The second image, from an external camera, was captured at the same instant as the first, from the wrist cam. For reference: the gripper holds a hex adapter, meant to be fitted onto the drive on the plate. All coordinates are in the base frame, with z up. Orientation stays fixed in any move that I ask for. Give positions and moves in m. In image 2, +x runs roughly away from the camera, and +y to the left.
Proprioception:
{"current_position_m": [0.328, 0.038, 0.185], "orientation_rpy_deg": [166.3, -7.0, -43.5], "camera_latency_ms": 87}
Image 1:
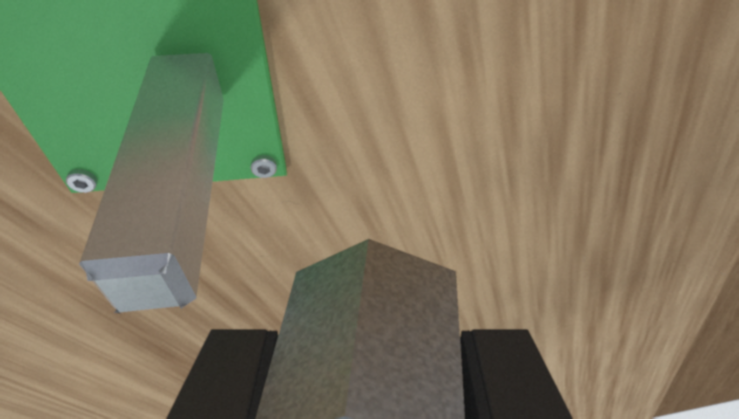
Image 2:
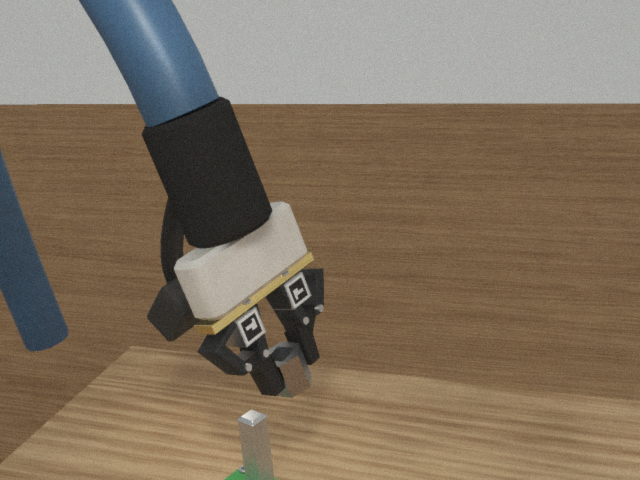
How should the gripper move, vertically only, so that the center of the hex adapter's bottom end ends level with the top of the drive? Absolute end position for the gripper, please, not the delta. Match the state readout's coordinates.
[0.328, 0.038, 0.182]
